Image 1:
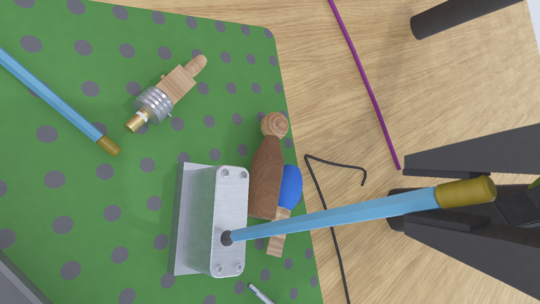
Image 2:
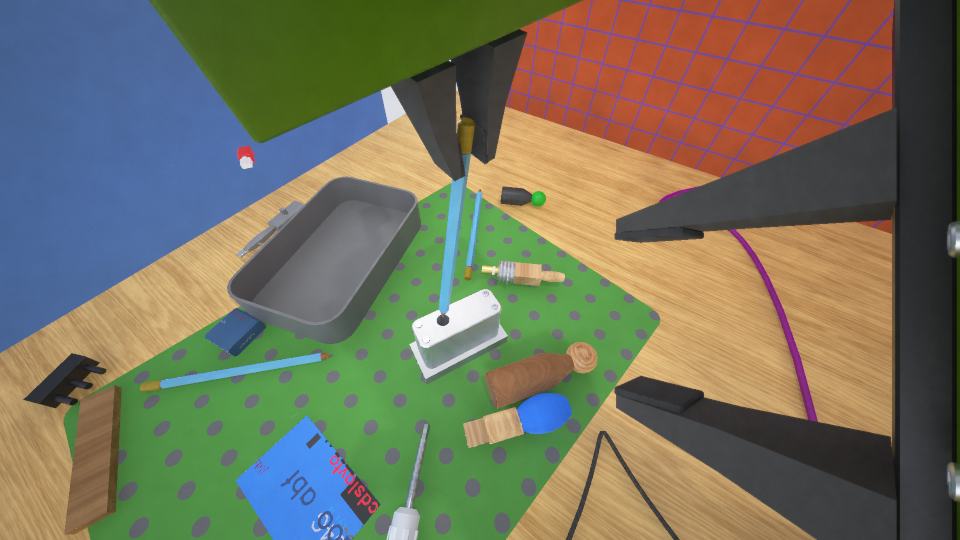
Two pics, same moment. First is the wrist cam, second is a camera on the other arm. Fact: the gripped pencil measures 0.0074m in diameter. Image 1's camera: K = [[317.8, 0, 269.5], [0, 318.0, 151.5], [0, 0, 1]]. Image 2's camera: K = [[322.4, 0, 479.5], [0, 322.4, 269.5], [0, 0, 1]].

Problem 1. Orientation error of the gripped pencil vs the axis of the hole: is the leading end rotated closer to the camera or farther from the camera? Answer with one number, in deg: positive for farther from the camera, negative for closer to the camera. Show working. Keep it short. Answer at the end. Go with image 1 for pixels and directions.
Leading end at (227, 237)
50 mm back along its center line: (278, 227)
If it were straight, that would be at (281, 246)
The difference has a component of 4.6 px closer to the camera
At about 1.58 px/mm, that's 4.6 / 1.58 = 2.9 mm
Its back end leans asin(2.9 / 50) = 3° that way, so its leading end points farther from the camera
Answer: 3
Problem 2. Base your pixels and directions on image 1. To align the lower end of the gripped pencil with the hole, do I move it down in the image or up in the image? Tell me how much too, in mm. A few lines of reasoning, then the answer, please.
Leading end at (227, 237), hole at (227, 238)
Gap along the axis ≈ 2.1 mm
Pushed straight in, it lands at (225, 237)
Its miss has a component of 0.9 px up in the image
Scale that way ≈ 1.71 px/mm
Offset = 0.9 / 1.71 = 0.5 mm
Answer: 0.5 mm down
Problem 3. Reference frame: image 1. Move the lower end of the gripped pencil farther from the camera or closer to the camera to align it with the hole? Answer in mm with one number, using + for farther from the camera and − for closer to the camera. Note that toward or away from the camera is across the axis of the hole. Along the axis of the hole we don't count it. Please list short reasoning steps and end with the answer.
Image 1: leading end at (227, 237), hole at (227, 238)
Image 2: leading end at (442, 317), hole at (442, 320)
Let g be the gap along the axis, d the offset away from image 1's camera, and s the offset downward in image 1
s ≈ -0.5 mm
In image 1 it looks 0.0 mm out along the axis: 0.52 g + 0.85 d = 0.0
In image 2 it looks 2.3 mm out along the axis: 0.49 g - 0.86 d - 0.15 s = 2.3
Solving: g = 2.2 mm, d = -1.3 mm
Answer: 1.3
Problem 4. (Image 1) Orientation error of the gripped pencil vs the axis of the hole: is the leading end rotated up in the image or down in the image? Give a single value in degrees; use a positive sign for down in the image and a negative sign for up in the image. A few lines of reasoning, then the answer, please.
Leading end at (227, 237)
50 mm back along its center line: (278, 227)
If it were straight, that would be at (281, 246)
The difference has a component of 17.5 px up in the image
At about 2.14 px/mm, that's 17.5 / 2.14 = 8.2 mm
Its back end leans asin(8.2 / 50) = 9° that way, so its leading end points down in the image
Answer: 9
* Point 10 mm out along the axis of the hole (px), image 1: (236, 239)
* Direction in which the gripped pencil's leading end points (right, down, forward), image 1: [-0.59, 0.29, 0.75]
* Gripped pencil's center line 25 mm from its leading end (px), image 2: (445, 295)
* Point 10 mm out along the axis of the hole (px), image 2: (442, 313)
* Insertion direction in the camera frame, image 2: [-0.02, 0.61, 0.79]
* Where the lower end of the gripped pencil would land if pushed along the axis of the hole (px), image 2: (443, 318)
